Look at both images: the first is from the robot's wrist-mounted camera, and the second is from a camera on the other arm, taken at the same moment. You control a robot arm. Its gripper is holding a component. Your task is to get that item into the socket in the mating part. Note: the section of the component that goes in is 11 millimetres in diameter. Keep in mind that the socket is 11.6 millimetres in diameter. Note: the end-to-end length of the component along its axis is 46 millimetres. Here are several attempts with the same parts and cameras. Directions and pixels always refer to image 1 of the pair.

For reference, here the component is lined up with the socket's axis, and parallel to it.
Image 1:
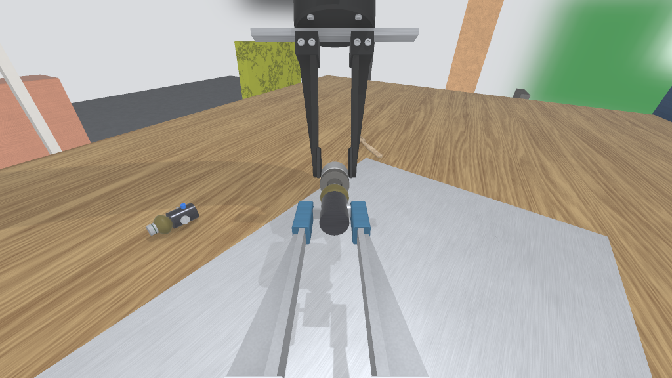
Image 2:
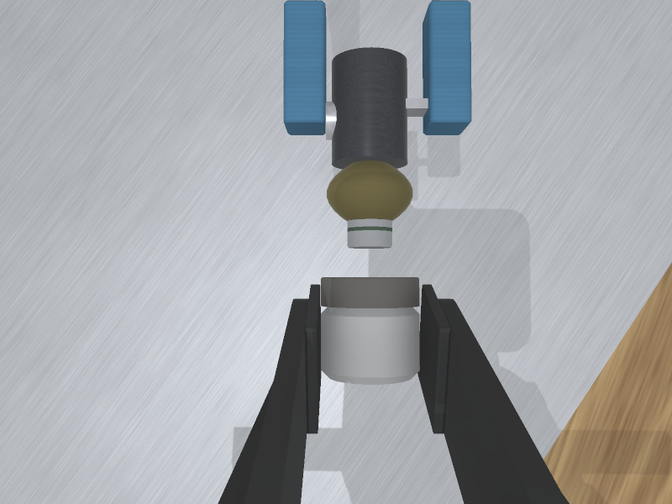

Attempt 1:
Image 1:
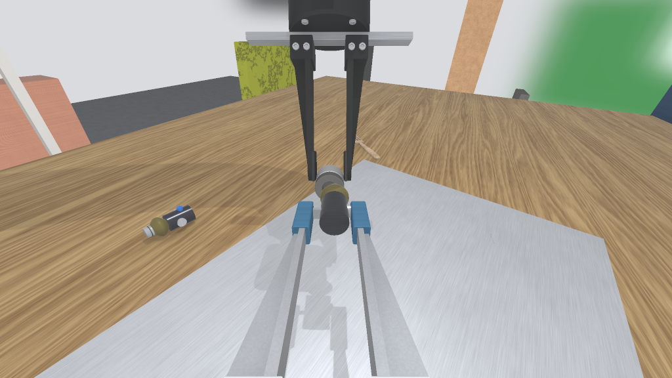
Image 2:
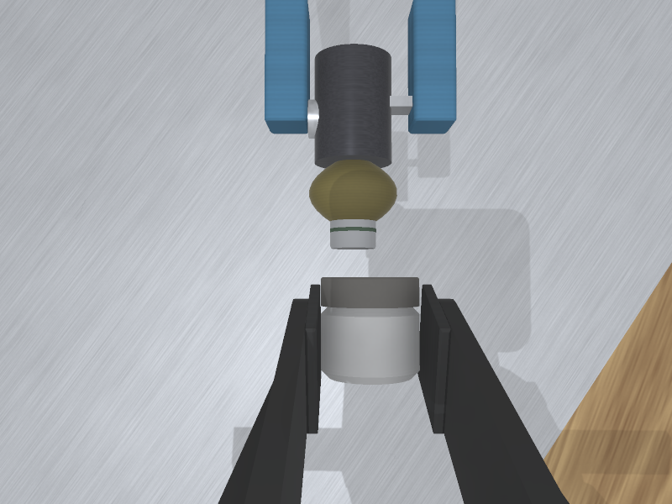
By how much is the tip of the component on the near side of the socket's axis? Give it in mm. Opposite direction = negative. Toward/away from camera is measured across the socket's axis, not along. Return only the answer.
+3

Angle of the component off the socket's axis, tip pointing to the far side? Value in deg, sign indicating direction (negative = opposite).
0

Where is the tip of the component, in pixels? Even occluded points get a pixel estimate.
(334, 189)

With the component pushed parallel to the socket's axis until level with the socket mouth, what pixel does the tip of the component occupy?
(334, 185)

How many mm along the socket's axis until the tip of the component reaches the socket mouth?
7 mm
